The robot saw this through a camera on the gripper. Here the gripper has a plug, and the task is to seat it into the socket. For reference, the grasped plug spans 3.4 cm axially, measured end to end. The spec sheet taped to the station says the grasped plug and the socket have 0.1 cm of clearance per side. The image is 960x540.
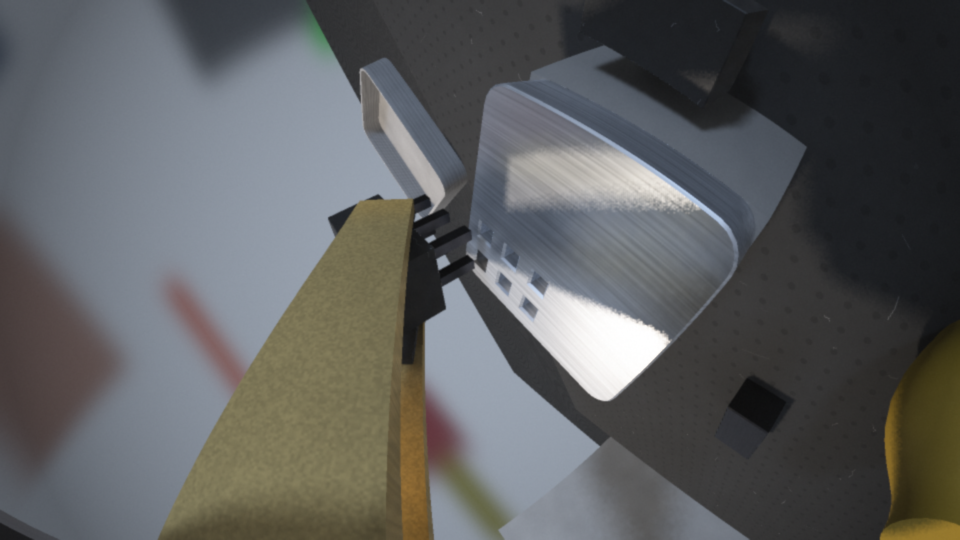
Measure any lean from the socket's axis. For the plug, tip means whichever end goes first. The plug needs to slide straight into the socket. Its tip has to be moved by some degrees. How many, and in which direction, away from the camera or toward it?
5 degrees, away from the camera.

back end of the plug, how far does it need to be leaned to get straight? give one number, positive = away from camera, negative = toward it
-5°

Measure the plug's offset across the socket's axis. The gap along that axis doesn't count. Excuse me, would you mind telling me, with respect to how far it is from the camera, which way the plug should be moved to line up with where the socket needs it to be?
Nearer the camera

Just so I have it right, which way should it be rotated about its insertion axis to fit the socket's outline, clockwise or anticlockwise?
Clockwise

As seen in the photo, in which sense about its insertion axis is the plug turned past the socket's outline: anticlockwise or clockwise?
anticlockwise
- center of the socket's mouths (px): [506, 270]
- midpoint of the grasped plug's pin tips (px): [448, 229]
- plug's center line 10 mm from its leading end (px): [423, 242]
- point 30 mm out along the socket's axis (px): [423, 315]
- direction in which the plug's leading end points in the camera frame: [0.80, -0.46, 0.40]
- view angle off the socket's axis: 58 degrees
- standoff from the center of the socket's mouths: 5.1 mm
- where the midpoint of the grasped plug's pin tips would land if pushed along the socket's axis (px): [461, 224]
